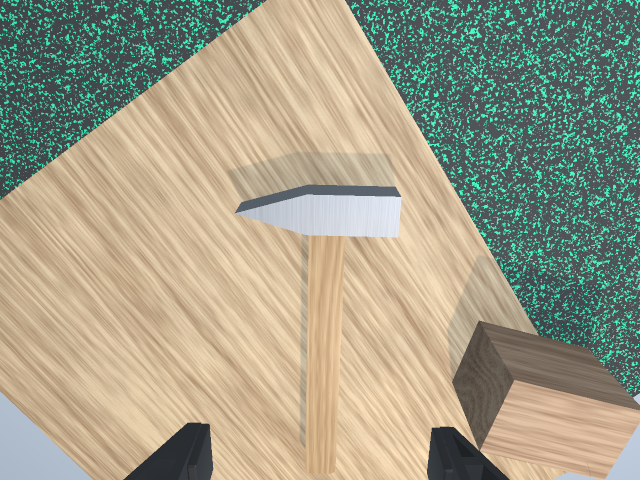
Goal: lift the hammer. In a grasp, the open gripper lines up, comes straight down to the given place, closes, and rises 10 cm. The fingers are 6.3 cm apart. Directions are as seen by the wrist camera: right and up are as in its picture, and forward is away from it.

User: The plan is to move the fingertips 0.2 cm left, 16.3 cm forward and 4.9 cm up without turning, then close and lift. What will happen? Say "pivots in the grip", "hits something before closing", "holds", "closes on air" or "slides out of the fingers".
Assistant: holds

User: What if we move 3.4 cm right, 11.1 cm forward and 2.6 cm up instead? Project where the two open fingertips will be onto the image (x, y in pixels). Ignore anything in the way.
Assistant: [324, 306] and [445, 307]

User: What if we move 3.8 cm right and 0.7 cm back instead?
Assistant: [343, 457] and [572, 461]
